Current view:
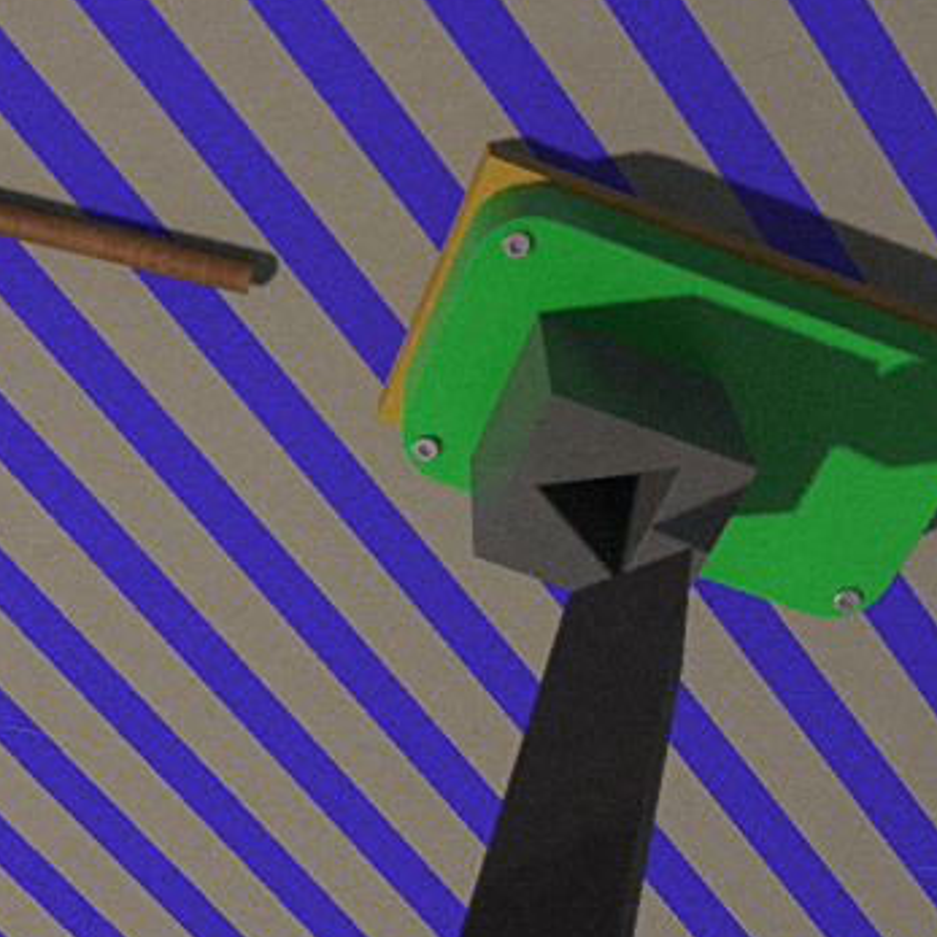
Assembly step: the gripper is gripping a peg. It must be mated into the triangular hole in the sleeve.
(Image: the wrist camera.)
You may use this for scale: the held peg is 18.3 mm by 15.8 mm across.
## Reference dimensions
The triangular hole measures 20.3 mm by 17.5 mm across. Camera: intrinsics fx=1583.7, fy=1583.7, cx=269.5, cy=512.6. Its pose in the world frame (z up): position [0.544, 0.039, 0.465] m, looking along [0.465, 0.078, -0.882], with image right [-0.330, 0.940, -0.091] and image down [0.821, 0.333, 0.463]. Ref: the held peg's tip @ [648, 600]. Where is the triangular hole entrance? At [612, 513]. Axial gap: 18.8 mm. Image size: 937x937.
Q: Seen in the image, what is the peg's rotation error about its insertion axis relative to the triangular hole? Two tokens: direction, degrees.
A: anticlockwise 22.0

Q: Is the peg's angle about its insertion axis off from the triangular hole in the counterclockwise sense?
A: Yes.

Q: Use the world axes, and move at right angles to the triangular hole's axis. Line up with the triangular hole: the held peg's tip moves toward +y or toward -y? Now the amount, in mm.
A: -y, 4.1 mm

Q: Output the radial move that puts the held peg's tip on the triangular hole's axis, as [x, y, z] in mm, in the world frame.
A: [-2.0, -4.1, 0.0]

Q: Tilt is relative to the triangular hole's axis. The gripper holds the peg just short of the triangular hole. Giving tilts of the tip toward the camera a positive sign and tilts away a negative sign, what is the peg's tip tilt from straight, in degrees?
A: -4.3°

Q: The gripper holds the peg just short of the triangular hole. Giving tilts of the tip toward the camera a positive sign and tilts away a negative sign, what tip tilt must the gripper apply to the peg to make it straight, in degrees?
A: +4.3°

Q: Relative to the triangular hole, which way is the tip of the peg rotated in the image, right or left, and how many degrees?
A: Right, 12.3 degrees

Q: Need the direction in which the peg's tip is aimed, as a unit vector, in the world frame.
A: [-0.07, 0.22, -0.97]

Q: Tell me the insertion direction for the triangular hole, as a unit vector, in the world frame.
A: [0.00, 0.00, -1.00]

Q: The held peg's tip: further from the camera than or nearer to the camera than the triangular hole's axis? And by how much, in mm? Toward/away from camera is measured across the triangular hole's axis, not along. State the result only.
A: Further, 4.0 mm

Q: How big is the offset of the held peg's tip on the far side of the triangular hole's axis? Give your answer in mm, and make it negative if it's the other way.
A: 4.0

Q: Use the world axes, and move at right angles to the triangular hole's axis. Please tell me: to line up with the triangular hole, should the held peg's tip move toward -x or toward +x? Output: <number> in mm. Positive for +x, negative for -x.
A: -2.0

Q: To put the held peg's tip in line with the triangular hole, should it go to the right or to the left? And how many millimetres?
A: Left, 2.1 mm

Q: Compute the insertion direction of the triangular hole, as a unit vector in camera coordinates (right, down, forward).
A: [0.09, -0.46, 0.88]

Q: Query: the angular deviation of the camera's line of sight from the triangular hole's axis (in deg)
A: 28.3°

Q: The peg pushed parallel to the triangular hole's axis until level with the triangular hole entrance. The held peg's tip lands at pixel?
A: [632, 534]
